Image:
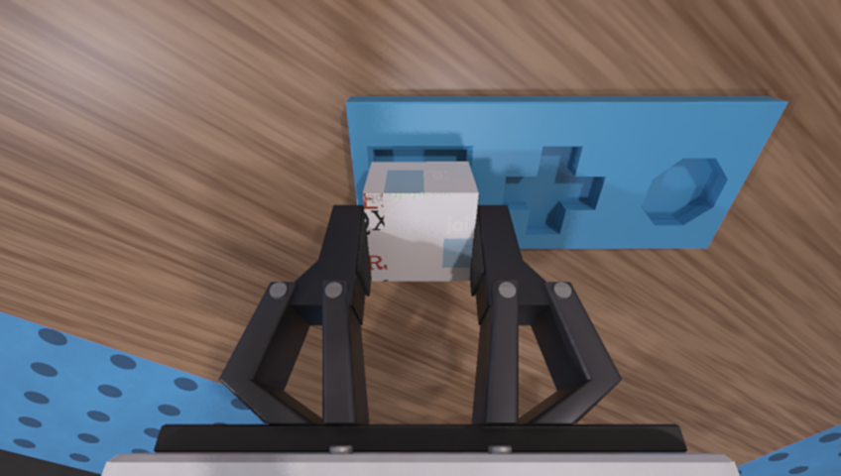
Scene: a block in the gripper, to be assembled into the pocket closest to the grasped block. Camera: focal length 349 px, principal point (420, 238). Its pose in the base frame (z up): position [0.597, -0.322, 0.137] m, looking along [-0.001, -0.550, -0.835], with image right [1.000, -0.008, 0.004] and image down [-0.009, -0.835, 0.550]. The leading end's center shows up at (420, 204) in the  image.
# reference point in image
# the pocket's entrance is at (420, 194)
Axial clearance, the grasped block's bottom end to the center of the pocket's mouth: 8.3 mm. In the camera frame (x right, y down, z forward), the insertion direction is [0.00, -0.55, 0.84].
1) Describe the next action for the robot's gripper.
It's lined up and straight, so guide it straight in.
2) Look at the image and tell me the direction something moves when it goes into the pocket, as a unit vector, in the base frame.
[0.00, 0.00, -1.00]
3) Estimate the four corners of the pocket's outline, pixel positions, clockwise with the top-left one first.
(372, 150), (468, 150), (461, 231), (378, 231)
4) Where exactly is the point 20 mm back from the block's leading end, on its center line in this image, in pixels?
(420, 232)
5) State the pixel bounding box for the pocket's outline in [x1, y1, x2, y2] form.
[372, 150, 468, 231]
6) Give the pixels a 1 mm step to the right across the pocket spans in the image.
2.5
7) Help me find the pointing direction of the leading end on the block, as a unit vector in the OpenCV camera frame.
[-0.01, -0.56, 0.83]
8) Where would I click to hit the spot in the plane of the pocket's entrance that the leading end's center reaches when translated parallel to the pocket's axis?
(420, 194)
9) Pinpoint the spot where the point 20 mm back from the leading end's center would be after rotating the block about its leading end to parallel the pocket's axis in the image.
(420, 232)
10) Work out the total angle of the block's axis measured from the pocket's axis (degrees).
1°
